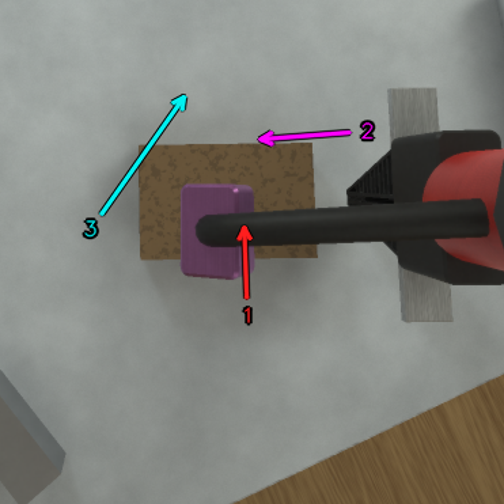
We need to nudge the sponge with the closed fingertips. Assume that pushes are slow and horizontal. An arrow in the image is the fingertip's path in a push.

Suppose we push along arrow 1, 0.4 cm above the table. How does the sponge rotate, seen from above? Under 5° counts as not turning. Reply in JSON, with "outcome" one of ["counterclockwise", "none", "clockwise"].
{"outcome": "counterclockwise"}
